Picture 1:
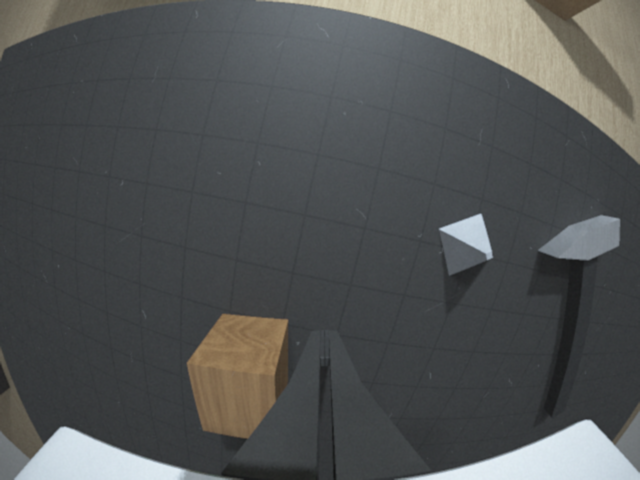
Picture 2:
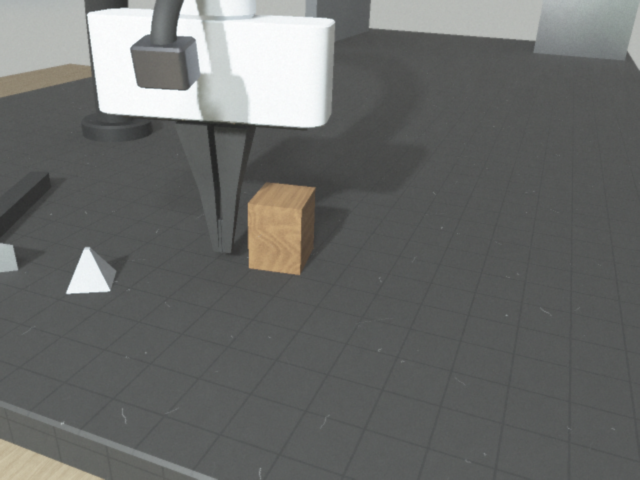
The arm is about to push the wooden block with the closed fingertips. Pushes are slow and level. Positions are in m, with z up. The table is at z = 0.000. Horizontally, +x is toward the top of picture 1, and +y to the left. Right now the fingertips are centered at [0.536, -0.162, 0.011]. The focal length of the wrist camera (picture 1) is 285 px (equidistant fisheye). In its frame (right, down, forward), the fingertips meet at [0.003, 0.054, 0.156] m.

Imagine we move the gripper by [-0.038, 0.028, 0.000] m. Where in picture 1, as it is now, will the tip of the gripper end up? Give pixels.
[280, 383]

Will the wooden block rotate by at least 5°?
Yes.

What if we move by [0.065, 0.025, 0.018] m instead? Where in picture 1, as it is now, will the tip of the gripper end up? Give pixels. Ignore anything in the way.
[270, 224]
